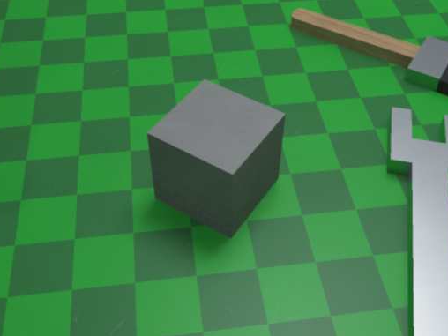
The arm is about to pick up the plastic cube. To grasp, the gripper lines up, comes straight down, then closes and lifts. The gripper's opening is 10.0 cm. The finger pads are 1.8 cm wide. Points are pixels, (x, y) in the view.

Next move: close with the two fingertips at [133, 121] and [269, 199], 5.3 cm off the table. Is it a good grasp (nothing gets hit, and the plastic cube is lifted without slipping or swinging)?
Yes.
